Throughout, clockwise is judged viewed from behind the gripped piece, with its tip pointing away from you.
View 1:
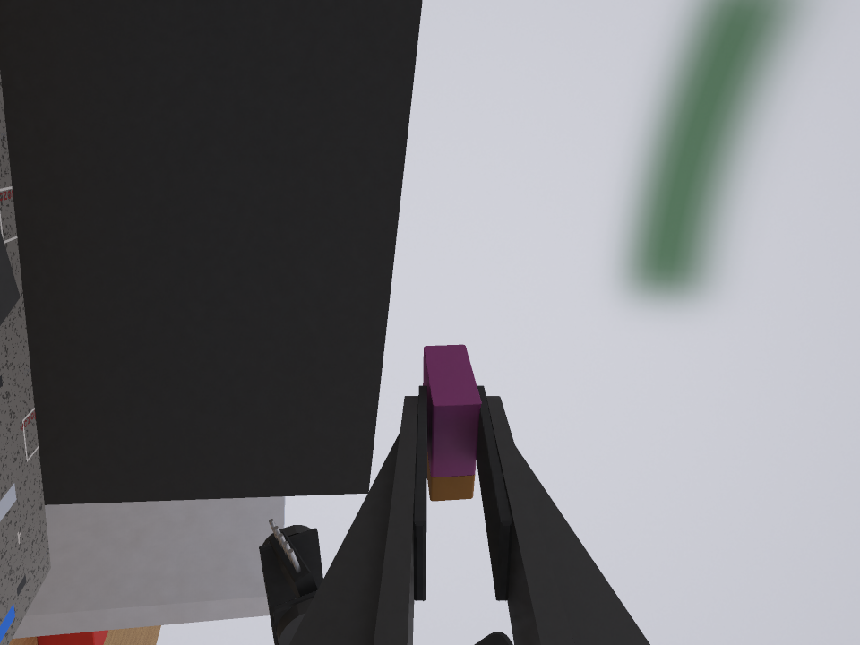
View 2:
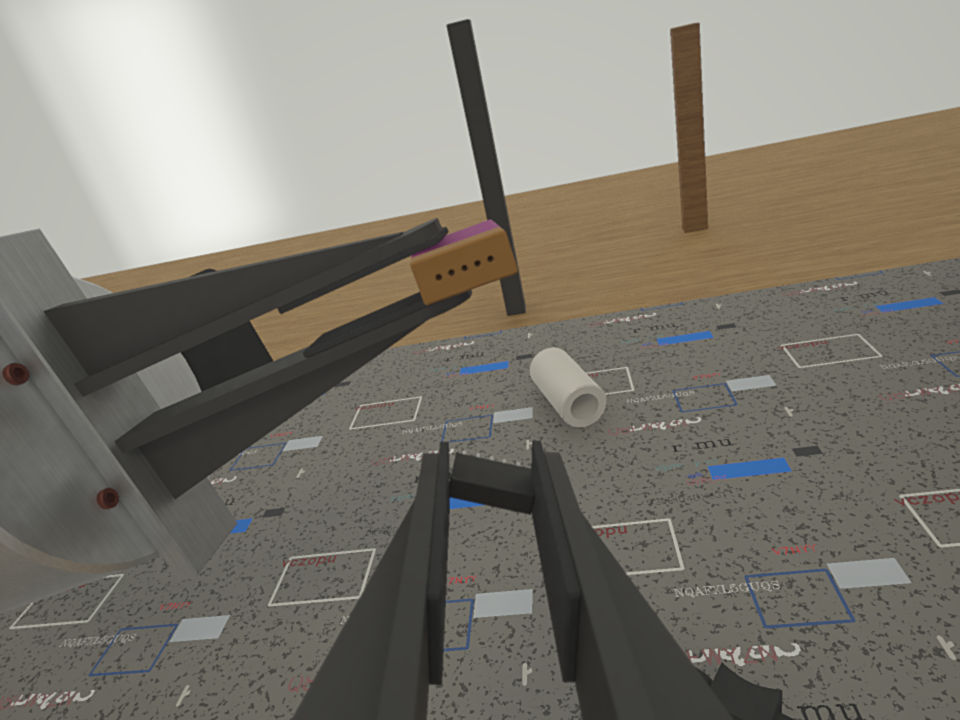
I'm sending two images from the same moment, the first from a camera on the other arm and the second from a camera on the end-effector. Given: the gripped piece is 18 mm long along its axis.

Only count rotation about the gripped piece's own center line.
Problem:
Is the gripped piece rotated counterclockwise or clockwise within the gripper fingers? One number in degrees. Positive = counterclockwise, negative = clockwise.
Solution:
-12

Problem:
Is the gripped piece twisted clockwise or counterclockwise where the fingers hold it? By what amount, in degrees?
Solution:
Clockwise, 12°
